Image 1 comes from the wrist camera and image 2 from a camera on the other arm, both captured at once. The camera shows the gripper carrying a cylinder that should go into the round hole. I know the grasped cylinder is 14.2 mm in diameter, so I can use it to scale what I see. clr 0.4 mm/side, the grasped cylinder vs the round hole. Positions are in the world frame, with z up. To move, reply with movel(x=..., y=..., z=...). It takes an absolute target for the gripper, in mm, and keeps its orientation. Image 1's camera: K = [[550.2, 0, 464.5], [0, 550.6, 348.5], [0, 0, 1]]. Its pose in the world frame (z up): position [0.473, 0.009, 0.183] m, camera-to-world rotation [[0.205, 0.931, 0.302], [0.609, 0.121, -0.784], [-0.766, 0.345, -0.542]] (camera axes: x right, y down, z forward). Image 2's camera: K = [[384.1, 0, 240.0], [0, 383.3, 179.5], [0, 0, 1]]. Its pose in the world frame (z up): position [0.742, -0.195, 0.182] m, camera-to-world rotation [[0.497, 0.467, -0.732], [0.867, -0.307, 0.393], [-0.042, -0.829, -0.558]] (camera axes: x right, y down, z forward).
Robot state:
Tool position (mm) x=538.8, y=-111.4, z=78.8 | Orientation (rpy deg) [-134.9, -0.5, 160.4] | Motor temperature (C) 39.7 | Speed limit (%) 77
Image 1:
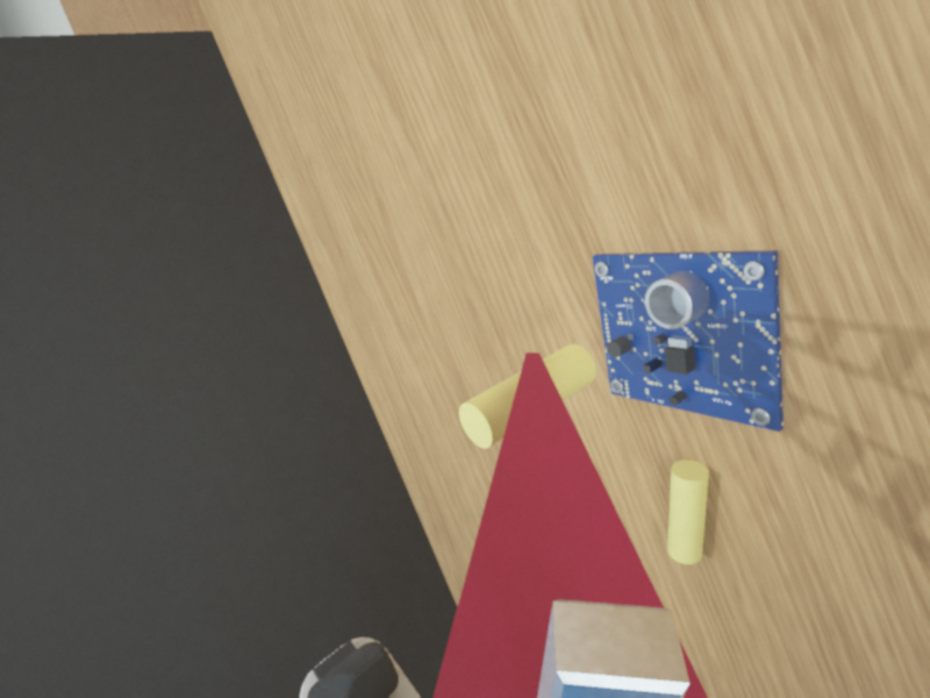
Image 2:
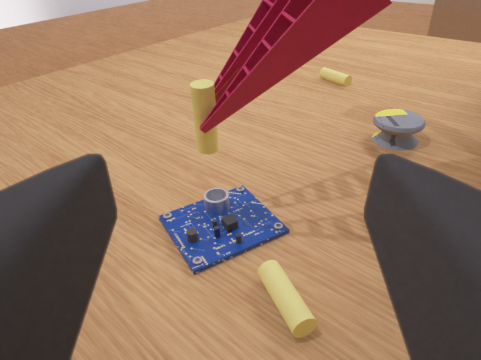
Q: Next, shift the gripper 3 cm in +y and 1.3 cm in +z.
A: movel(x=538.8, y=-81.4, z=91.8)
